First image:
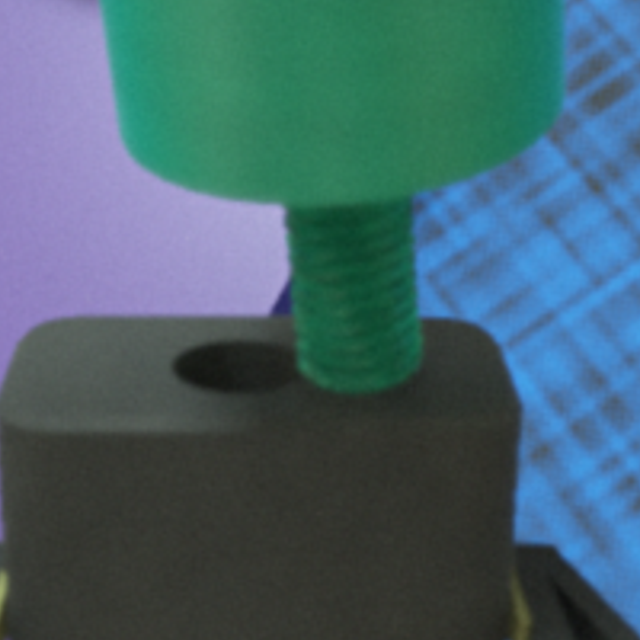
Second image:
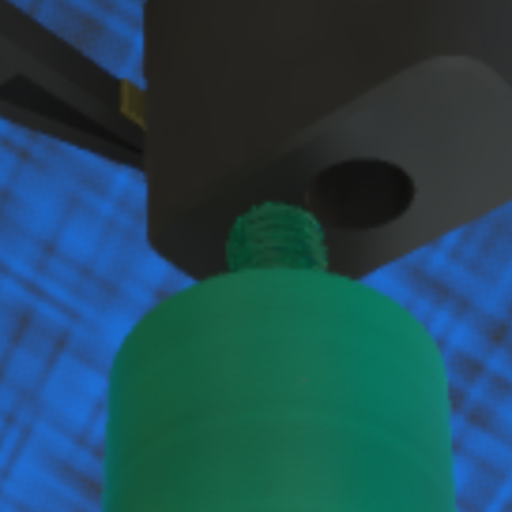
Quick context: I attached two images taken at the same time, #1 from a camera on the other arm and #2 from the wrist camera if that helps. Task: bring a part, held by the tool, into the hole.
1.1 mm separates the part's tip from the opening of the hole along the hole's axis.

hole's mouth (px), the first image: [239, 365]
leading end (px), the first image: [360, 360]
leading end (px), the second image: [276, 239]
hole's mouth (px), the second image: [360, 195]
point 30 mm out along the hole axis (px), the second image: [379, 453]
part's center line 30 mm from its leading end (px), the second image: [278, 454]
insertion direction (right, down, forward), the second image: [-0.04, -0.92, 0.38]
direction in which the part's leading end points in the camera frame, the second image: [0.00, -0.82, 0.57]
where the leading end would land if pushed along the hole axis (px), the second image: [276, 230]
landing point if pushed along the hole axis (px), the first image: [359, 372]
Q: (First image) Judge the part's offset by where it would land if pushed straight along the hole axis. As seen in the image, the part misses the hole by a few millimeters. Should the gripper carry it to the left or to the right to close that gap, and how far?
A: To the left, 9.7 mm
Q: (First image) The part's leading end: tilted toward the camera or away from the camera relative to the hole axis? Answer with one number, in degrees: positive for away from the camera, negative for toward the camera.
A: 11
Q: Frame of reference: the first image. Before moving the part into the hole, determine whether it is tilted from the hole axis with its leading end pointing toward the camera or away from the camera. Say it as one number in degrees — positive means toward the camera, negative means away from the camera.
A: -11
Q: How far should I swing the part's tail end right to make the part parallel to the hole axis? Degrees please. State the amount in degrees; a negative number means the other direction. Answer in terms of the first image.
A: 6
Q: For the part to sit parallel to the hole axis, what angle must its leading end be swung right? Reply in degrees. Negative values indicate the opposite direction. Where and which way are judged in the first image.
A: -6
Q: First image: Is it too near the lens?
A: Yes
